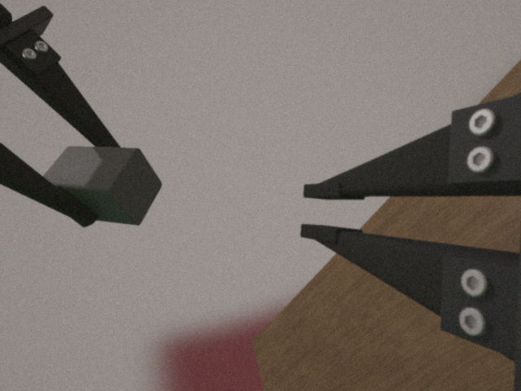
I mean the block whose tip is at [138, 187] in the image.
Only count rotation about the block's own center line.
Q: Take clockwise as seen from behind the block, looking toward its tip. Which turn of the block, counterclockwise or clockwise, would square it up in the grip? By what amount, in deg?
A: Counterclockwise, 5 deg
